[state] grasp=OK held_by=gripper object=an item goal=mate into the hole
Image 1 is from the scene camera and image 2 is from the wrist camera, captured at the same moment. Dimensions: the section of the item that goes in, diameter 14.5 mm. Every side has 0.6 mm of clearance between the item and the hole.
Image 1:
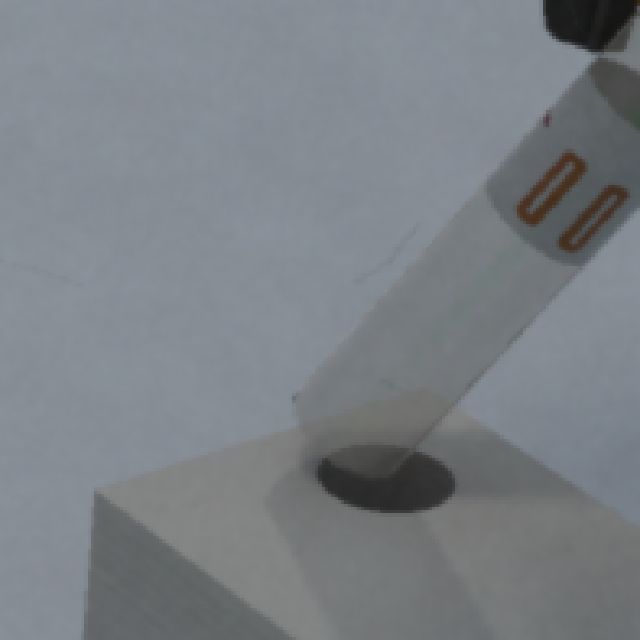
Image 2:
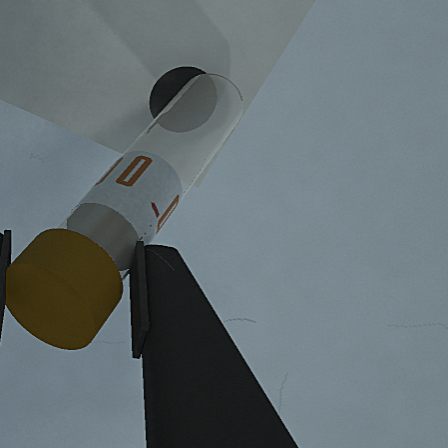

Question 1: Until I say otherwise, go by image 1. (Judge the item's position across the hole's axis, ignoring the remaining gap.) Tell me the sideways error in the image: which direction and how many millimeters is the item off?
Left, 5.8 mm
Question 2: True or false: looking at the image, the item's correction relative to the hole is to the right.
True
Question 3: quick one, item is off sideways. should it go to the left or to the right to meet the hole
to the right
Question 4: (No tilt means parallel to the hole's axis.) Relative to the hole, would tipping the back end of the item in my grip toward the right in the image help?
No
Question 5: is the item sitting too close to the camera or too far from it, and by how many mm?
too far from the camera, 1.9 mm
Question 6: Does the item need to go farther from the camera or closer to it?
Closer to the camera, by 1.9 mm.
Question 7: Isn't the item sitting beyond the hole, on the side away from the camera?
Yes
